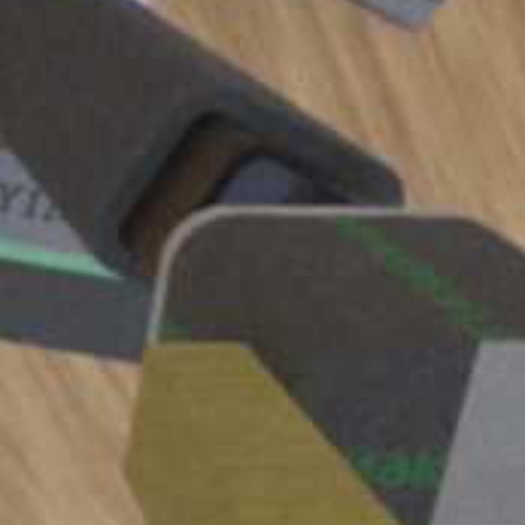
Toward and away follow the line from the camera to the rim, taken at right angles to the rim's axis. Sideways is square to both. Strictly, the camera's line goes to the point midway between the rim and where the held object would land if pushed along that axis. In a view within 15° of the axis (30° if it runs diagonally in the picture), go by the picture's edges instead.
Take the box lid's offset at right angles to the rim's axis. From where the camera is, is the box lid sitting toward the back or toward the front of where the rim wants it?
front

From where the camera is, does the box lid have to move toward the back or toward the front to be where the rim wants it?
back

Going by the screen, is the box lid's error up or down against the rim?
The error is down on the screen.

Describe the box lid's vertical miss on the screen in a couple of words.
Too far down

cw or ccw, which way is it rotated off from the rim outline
ccw
